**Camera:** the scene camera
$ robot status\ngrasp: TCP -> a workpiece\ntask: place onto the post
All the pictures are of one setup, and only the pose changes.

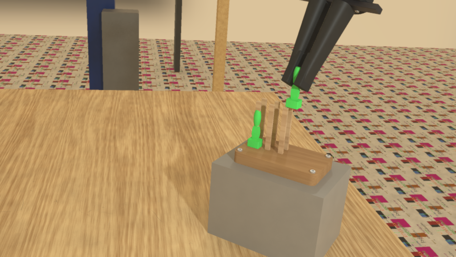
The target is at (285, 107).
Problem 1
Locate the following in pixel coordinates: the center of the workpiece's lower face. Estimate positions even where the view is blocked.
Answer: (293, 106)
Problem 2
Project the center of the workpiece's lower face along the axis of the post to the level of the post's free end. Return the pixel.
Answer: (293, 107)
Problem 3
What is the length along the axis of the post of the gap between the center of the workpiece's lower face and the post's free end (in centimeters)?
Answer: 0.04 cm

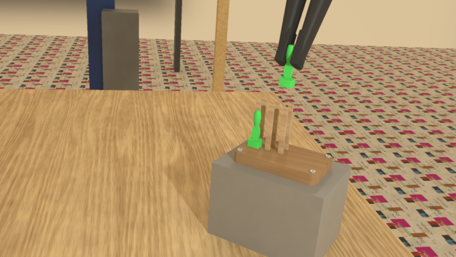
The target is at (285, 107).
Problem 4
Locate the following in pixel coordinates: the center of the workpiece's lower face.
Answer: (286, 86)
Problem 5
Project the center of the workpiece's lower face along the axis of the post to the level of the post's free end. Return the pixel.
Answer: (284, 107)
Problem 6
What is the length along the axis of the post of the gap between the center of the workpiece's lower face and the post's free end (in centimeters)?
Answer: 2.28 cm

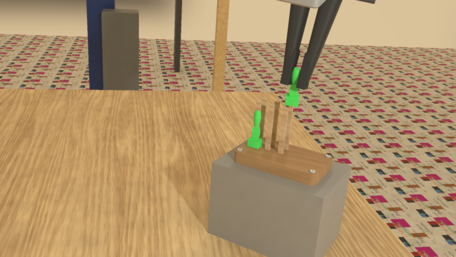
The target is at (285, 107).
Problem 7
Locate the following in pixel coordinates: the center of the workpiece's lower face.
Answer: (291, 103)
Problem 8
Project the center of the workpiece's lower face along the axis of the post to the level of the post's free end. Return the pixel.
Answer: (291, 109)
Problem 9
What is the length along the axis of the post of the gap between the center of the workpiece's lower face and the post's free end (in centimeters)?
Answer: 0.66 cm

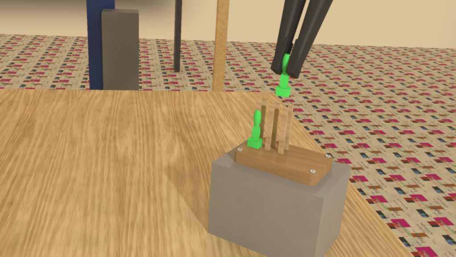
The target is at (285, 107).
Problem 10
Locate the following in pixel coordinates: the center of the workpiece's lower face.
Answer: (282, 94)
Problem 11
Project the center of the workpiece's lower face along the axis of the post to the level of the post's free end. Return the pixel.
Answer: (281, 107)
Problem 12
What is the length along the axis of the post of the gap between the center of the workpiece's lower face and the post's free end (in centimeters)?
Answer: 1.34 cm

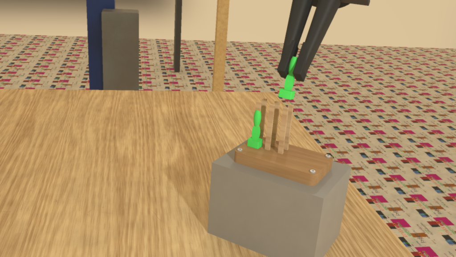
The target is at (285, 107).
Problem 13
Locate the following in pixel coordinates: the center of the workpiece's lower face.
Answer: (285, 97)
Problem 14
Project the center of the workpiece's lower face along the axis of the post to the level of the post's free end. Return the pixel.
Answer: (284, 108)
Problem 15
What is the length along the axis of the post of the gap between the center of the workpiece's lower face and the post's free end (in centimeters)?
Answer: 1.16 cm

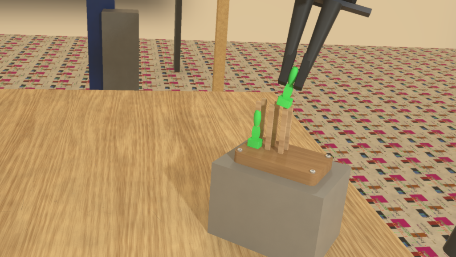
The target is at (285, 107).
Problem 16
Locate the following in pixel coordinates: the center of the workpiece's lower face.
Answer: (283, 105)
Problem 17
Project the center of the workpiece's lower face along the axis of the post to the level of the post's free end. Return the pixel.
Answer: (283, 107)
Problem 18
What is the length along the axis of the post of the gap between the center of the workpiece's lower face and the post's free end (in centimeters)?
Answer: 0.23 cm

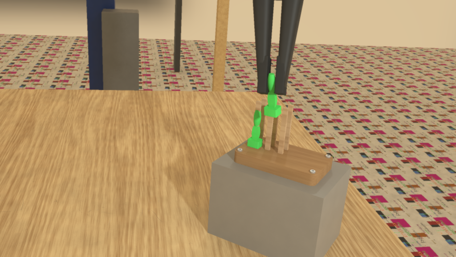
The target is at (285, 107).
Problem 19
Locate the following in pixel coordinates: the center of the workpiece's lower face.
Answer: (272, 114)
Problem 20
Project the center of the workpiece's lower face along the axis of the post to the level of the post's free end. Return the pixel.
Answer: (272, 116)
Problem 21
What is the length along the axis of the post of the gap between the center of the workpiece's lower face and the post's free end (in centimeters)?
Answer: 0.23 cm

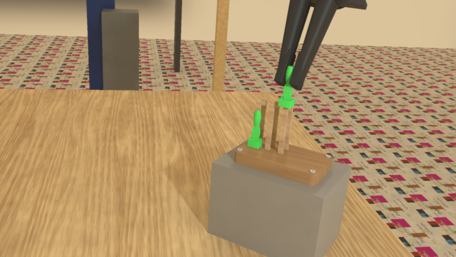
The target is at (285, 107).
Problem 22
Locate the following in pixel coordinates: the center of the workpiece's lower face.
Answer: (286, 106)
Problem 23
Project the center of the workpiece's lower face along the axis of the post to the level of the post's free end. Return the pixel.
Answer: (285, 107)
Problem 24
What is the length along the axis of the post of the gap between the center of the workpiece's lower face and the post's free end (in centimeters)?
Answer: 0.17 cm
